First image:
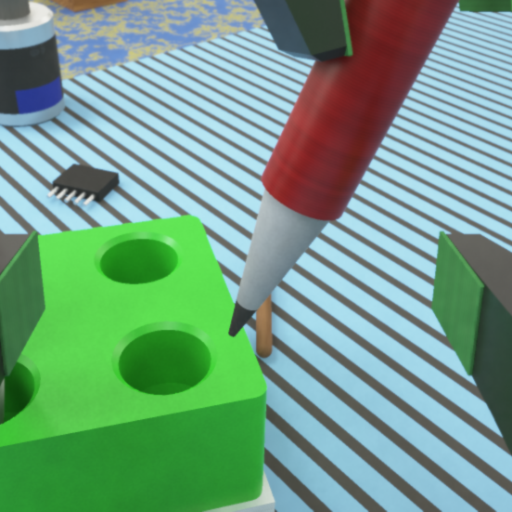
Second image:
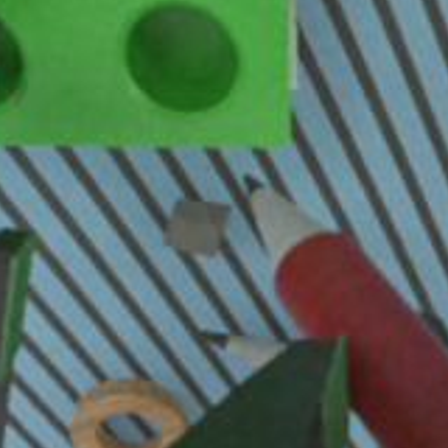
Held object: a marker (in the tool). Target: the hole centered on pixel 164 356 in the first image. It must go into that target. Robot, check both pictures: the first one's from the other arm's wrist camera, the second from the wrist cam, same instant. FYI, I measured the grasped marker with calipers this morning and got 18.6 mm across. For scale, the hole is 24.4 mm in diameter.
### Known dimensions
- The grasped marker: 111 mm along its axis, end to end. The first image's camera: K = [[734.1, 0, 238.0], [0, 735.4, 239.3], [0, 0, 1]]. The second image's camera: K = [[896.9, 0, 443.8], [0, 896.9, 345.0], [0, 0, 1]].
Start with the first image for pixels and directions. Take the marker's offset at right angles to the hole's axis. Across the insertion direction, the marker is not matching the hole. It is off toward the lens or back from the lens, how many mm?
Toward the lens, 14.6 mm.
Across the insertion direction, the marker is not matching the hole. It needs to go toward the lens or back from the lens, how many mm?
Back from the lens, 14.6 mm.
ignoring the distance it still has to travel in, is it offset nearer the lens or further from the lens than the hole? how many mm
nearer the lens, 14.6 mm
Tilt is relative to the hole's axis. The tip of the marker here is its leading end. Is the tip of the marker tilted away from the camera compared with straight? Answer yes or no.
no
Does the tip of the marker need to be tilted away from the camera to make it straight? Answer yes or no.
yes
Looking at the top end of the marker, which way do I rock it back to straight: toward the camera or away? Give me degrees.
Toward the camera, 2°
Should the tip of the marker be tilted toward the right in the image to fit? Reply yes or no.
yes
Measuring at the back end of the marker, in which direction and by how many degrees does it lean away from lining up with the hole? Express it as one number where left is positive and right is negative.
-22°
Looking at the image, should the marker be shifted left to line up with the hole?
Yes
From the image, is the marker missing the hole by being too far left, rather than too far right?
No
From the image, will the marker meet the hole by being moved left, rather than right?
Yes
